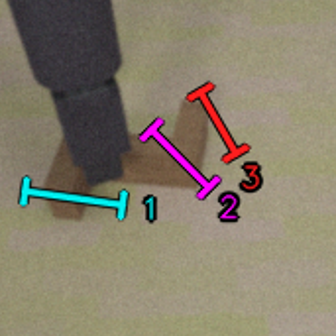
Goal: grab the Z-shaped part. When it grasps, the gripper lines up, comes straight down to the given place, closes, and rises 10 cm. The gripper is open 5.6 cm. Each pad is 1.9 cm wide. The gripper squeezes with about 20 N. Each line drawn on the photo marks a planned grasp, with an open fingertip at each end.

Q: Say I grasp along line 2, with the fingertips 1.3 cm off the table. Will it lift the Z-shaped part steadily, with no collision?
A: Yes
